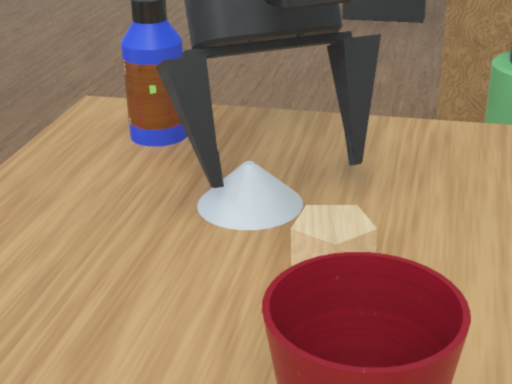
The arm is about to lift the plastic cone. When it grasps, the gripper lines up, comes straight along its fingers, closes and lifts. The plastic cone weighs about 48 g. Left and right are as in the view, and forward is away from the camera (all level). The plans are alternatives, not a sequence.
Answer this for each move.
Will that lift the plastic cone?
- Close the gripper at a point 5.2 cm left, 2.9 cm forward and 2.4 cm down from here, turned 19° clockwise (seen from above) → No.
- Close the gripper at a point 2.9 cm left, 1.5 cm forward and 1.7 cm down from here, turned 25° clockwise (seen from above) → No.
